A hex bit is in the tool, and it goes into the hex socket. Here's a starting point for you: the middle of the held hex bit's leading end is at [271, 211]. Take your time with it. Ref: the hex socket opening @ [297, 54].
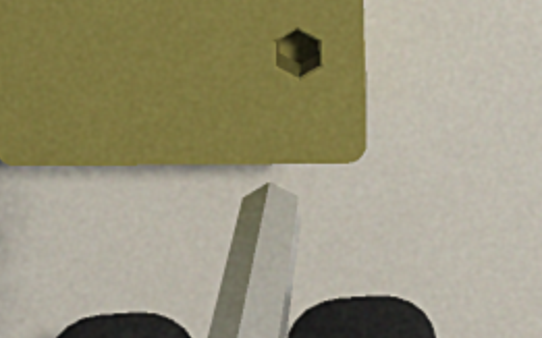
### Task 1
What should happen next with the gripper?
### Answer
It's lined up and straight, so slide it straight in.
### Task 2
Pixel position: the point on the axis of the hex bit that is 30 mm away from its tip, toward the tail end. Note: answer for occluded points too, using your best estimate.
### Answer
[248, 331]
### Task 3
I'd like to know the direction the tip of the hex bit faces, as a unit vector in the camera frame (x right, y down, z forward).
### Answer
[0.12, -0.10, 0.99]
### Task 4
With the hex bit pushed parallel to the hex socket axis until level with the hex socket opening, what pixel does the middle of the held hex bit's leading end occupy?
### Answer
[298, 54]
